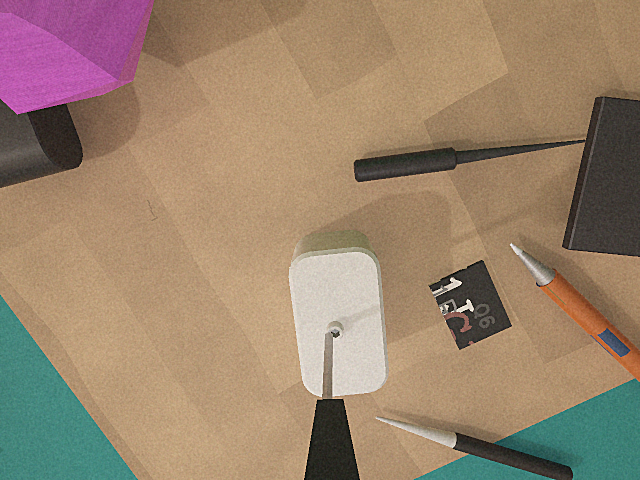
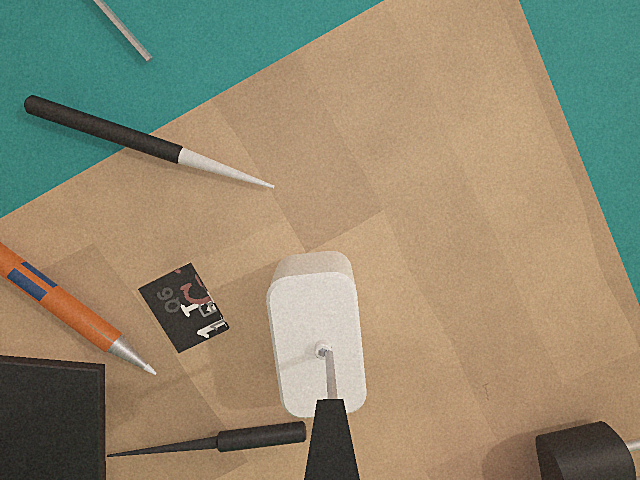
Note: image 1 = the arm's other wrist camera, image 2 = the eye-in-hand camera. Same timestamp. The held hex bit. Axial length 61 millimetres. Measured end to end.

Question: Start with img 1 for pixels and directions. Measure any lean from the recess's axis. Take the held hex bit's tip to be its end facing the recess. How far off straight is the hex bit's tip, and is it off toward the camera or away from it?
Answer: 3.7°, toward the camera
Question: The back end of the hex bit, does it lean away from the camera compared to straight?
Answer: Yes
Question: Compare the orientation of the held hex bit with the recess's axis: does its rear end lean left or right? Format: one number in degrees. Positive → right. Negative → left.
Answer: -1.5
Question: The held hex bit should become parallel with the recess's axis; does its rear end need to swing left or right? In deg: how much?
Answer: 1.5° right
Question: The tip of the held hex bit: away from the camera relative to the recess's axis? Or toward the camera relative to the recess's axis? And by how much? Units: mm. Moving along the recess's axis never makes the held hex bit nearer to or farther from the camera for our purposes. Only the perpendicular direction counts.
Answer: 0 mm
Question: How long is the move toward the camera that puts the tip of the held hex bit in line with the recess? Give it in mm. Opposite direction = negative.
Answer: 0
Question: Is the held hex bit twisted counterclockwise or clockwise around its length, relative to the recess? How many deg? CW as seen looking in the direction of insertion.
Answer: Unclear from this view: probably between 20.0° clockwise and 8.0° counterclockwise. A closer look or another angle would help.
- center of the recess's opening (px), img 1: (335, 333)
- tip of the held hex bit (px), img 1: (329, 335)
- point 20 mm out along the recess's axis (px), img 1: (336, 362)
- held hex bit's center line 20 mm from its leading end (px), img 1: (328, 369)
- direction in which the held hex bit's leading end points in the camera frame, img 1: [0.01, -0.28, 0.96]
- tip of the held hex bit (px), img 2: (329, 353)
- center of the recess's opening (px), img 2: (322, 352)
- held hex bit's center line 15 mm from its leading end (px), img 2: (330, 374)
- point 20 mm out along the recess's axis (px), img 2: (322, 384)
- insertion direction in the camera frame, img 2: [-0.02, -0.22, 0.98]
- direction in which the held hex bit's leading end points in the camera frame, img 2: [-0.04, -0.16, 0.99]
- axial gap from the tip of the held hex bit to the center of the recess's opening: 1 mm
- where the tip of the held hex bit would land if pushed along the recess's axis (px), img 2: (329, 351)
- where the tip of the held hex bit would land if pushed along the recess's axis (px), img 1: (328, 334)
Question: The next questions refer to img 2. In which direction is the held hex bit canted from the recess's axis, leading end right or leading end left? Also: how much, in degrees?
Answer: 1.3° left
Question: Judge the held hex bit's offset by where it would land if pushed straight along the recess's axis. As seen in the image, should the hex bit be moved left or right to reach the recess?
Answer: Left
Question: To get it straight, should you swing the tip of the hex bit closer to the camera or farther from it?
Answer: closer
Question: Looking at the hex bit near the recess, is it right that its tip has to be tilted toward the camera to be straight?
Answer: Yes
